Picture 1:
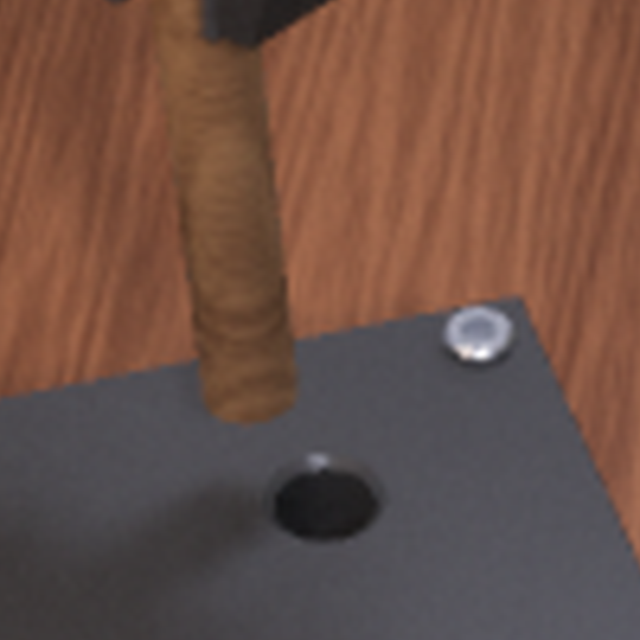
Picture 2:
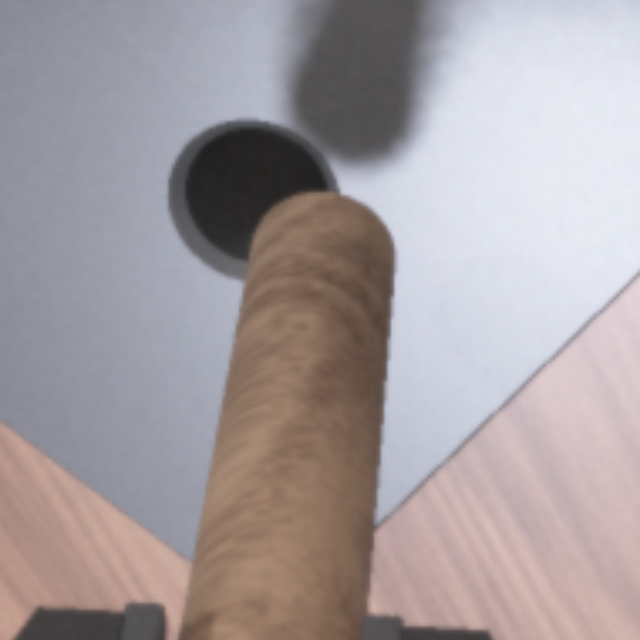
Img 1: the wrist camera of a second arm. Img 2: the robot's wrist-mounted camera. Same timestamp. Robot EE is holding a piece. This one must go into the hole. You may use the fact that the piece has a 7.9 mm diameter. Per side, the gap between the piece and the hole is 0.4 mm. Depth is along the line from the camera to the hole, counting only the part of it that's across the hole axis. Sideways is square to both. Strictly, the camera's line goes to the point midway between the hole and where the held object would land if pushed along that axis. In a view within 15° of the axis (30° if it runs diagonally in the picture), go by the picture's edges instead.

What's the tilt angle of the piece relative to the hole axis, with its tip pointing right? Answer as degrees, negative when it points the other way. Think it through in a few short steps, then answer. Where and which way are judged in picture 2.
Tip at (323, 258)
30 mm back along its center line: (281, 574)
If it were straight, that would be at (222, 555)
The difference has a component of 61.9 px right
At about 22.66 px/mm, that's 61.9 / 22.66 = 2.7 mm
Its back end leans asin(2.7 / 30) = 5° that way, so its tip points left
Final answer: -5
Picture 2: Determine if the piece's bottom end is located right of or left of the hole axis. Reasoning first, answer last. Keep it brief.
Tip at (323, 258), hole at (254, 203)
Gap along the axis ≈ 10.7 mm
Pushed straight in, it lands at (350, 177)
Its miss has a component of 80.9 px right
Scale that way ≈ 17.19 px/mm
Offset = 80.9 / 17.19 = 4.7 mm
Final answer: right
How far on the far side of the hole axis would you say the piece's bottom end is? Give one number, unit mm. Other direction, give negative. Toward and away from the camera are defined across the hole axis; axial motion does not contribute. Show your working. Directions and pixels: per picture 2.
Picture 2: tip at (323, 258), hole at (254, 203)
Picture 1: tip at (250, 393), hole at (324, 497)
Let g be the gap along the axis, d the offset away from picture 2's camera, and s the offset to the right in picture 2
s ≈ 4.7 mm
In picture 2 it looks 1.2 mm out along the axis: 0.45 g + 0.89 d - 0.03 s = 1.2
In picture 1 it looks 8.8 mm out along the axis: 0.7 g + 0.39 d + 0.6 s = 8.8
Solving: g = 10.7 mm, d = -3.9 mm
Final answer: -3.9
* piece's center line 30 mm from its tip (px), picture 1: (214, 92)
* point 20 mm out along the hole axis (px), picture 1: (318, 323)
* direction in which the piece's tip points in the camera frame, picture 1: [0.05, 0.70, 0.71]
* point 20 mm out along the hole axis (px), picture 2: (188, 364)
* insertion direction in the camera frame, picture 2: [0.12, -0.57, 0.81]
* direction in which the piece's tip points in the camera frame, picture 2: [0.03, -0.60, 0.80]
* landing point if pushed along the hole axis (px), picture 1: (256, 484)
